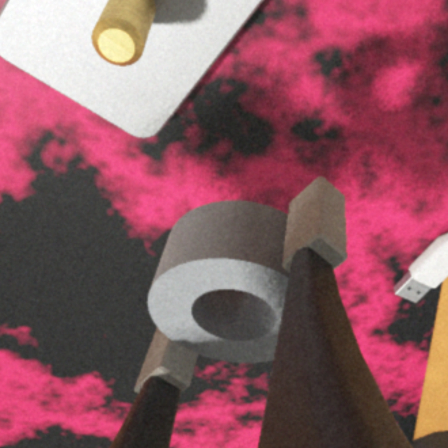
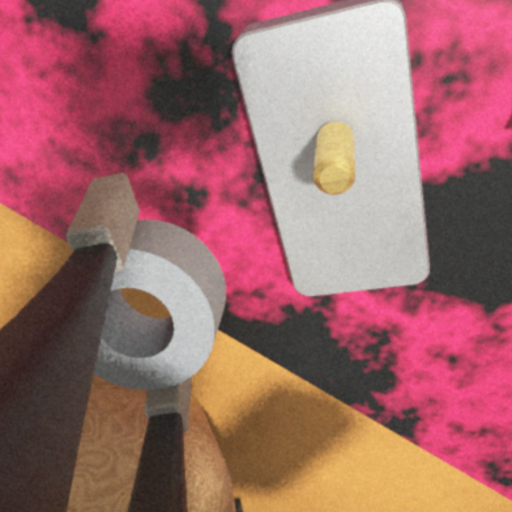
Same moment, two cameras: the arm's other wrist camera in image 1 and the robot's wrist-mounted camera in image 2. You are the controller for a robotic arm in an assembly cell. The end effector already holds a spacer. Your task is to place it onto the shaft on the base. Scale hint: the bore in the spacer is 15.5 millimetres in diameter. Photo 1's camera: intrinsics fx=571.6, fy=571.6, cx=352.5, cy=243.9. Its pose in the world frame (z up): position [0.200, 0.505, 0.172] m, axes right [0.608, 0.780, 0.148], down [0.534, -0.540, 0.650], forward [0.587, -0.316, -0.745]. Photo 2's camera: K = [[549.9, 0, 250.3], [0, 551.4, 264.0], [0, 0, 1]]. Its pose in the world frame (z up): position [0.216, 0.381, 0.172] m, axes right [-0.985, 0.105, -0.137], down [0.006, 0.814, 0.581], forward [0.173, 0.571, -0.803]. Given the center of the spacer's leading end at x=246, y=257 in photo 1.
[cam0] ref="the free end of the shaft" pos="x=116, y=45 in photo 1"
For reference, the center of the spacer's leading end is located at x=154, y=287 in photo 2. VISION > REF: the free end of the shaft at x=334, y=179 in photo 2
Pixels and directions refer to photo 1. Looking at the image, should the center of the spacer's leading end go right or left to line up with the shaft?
Left

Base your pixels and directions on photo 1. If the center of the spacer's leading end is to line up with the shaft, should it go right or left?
Left

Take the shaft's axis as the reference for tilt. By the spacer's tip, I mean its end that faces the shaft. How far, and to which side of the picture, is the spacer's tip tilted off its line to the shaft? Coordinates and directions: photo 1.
7.9° to the right

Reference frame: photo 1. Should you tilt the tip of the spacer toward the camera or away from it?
away

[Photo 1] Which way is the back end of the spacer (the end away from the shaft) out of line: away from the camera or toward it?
Away from the camera

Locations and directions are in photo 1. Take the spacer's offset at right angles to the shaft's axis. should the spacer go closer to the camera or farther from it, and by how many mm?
closer to the camera, 18.9 mm

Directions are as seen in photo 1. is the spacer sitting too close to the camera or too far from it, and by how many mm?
too far from the camera, 18.9 mm
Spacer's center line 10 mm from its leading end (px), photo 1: x=238, y=295
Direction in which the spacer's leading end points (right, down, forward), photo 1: [0.02, -0.71, 0.71]
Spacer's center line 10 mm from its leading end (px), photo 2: x=141, y=310
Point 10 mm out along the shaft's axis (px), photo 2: x=333, y=198
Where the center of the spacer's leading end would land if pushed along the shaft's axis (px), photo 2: x=197, y=191
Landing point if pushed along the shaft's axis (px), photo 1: x=244, y=146
